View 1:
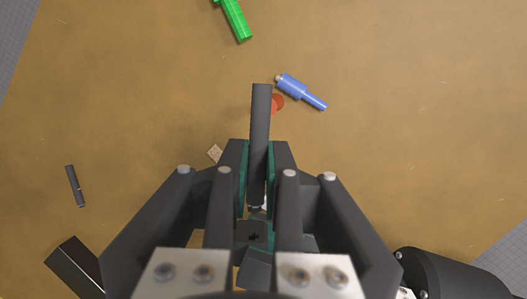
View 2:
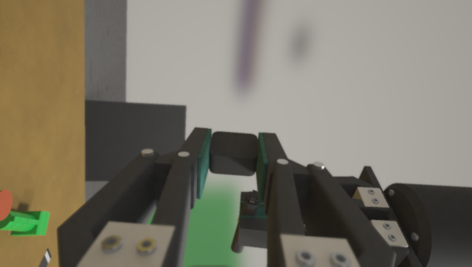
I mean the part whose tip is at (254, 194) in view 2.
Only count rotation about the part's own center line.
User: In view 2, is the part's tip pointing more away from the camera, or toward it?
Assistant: toward
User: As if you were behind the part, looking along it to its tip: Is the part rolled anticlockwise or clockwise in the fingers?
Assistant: anticlockwise
